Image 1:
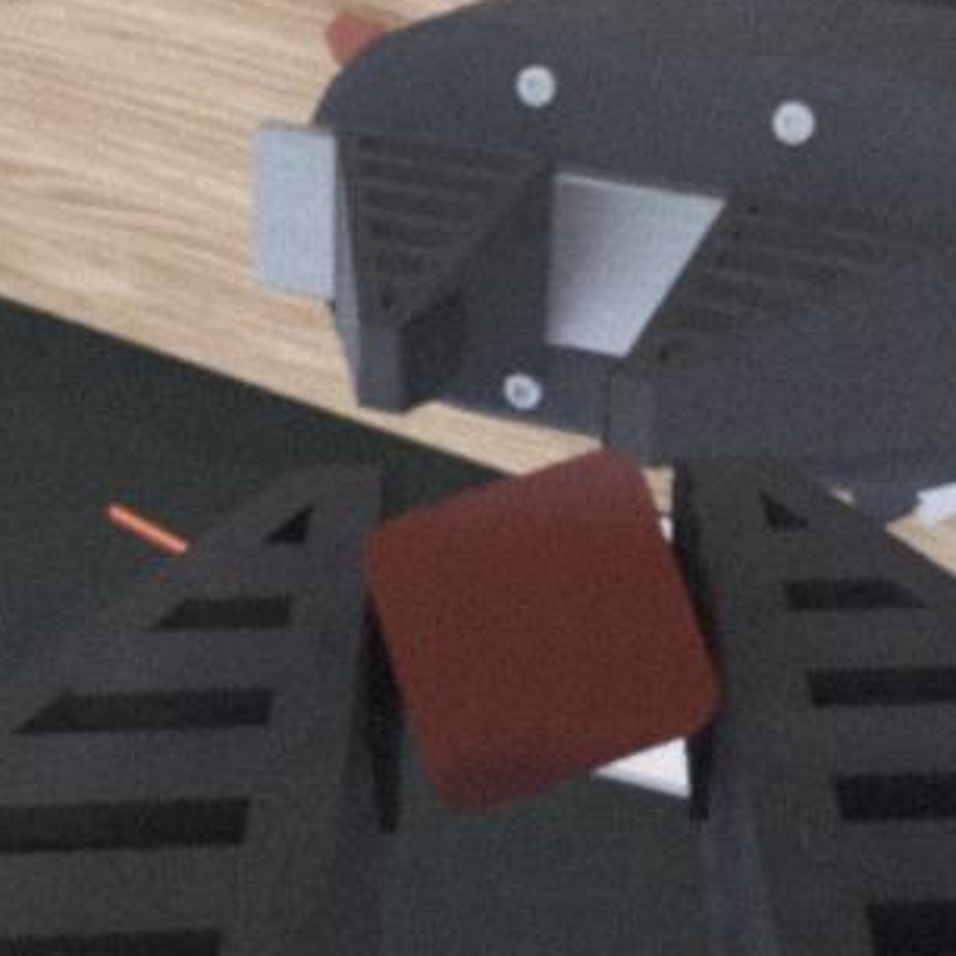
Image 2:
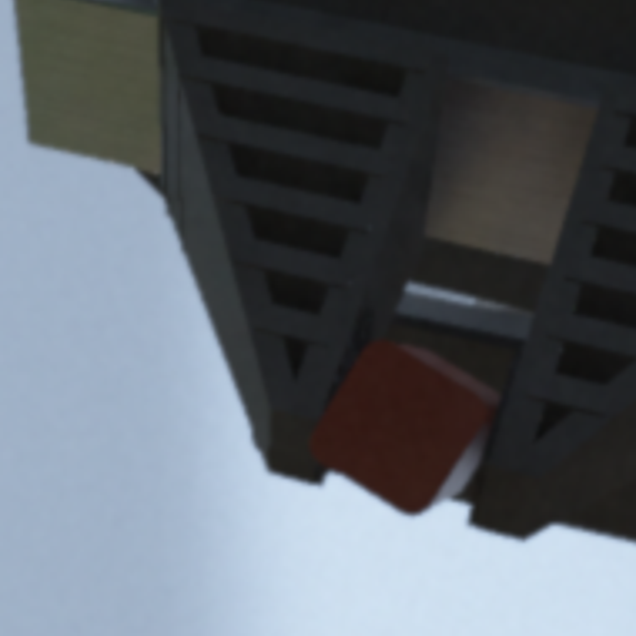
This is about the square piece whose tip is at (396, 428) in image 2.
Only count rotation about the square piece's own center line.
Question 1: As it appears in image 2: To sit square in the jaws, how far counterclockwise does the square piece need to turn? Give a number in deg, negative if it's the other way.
17
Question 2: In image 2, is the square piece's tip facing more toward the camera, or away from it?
Toward
